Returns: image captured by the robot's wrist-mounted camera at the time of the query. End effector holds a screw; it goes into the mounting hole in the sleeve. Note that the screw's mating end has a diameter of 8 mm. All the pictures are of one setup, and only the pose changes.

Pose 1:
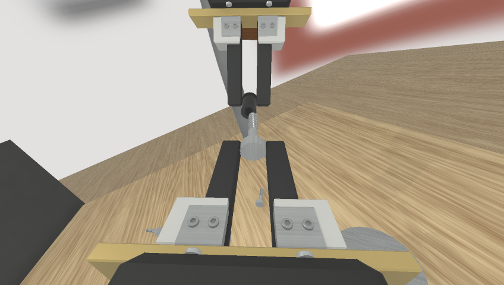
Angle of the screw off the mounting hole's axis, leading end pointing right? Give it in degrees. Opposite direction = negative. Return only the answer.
-2

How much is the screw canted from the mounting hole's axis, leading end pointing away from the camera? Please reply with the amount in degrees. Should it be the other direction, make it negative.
-9

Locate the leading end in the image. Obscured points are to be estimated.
(252, 115)

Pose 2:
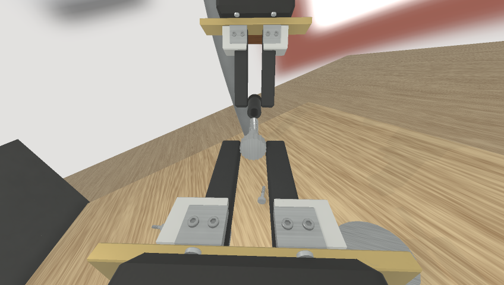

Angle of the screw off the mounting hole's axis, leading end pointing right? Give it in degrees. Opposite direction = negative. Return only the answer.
0

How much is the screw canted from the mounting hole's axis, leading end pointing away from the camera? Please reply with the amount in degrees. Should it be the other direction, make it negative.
0

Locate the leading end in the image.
(253, 121)

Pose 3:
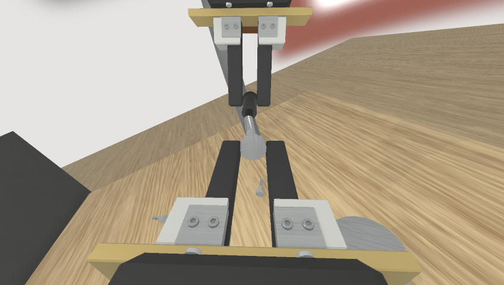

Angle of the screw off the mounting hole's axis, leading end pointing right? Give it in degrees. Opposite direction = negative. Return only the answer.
-7

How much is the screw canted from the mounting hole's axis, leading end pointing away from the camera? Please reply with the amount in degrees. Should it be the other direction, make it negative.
+1

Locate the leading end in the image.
(248, 119)

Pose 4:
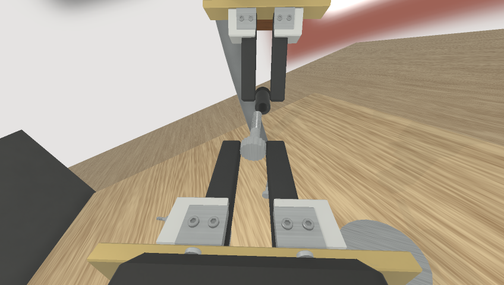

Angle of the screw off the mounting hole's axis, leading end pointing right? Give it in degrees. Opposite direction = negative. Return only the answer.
+3

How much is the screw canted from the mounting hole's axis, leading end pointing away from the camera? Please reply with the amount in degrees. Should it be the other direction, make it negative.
-9

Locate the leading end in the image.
(257, 114)
